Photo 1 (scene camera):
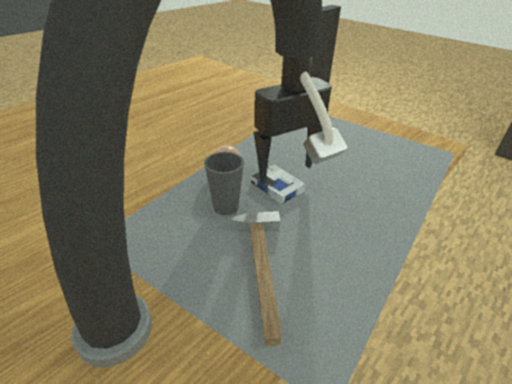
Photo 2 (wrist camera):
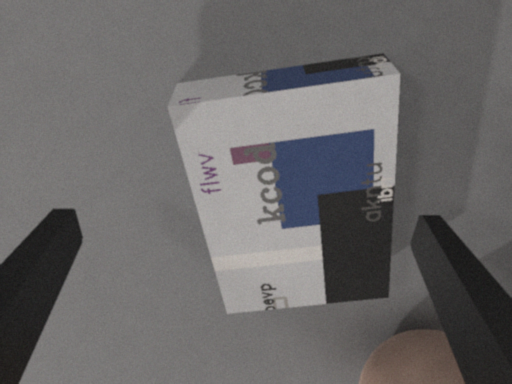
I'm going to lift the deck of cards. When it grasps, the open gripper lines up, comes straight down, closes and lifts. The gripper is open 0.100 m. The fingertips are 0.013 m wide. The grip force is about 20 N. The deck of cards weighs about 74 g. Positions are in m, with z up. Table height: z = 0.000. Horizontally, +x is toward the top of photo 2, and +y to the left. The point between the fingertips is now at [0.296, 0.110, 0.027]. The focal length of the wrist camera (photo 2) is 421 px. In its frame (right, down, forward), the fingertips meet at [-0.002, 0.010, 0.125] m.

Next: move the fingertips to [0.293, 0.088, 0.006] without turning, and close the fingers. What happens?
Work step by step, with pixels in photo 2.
Open fingertips: [165, 190] and [457, 196]
Their height above the table: 0.006 m
Way in: clear.
The fingers overlap it by 0.011 m from their tips.
Width at the pads: 0.064 m
Once gripped, the pads press on it about 10° from head-on.
Weight: about 74 g
Center of mass: [294, 201], 0.002 m horizontally from the middle of where it's gripped
The pads can hold that.
Answer: It's held firmly, and lifts cleanly.

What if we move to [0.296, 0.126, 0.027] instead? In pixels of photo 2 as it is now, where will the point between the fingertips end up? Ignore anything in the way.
[194, 226]

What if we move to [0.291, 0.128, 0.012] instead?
[192, 208]

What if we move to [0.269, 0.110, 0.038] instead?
[248, 314]

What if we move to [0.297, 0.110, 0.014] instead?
[247, 197]

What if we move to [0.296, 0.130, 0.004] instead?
[191, 184]
